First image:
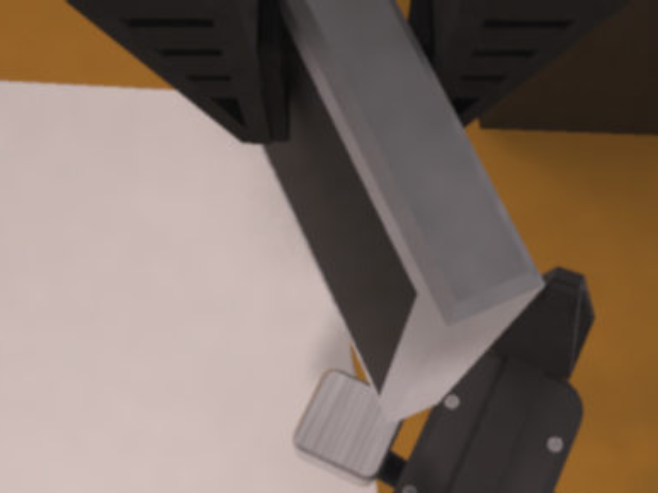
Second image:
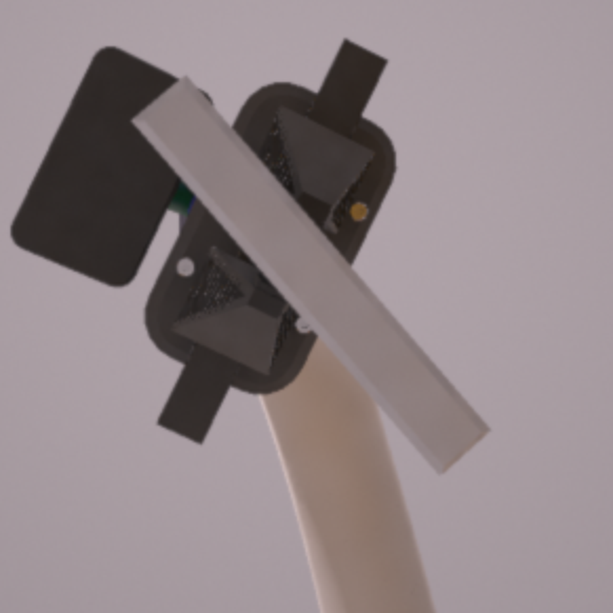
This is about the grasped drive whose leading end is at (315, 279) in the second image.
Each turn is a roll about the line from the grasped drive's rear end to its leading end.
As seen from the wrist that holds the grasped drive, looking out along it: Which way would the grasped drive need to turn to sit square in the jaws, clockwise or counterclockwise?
Clockwise
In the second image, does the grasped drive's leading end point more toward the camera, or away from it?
Toward
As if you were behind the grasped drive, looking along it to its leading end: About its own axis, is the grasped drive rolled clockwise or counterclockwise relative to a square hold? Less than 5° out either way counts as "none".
Counterclockwise
